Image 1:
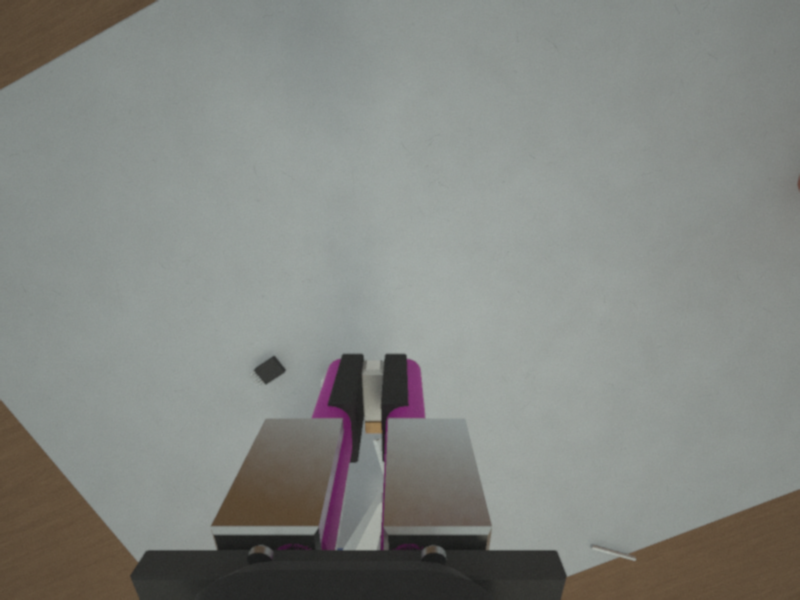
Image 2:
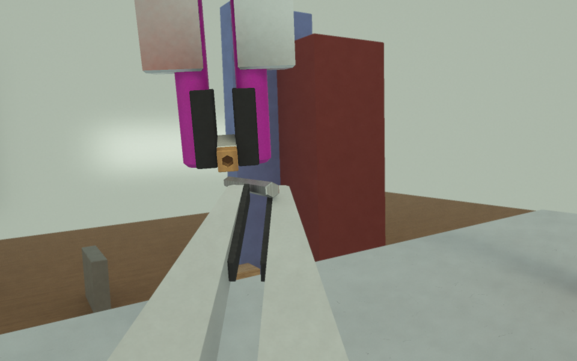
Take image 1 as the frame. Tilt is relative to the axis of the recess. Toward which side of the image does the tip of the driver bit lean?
Left
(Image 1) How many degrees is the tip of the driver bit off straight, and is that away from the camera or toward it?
16°, away from the camera
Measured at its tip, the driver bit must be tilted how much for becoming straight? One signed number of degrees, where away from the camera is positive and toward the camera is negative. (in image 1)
-16°
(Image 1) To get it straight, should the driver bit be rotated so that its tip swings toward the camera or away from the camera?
Toward the camera
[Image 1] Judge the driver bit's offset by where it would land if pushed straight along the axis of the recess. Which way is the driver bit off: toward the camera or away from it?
Away from the camera, 5 mm.
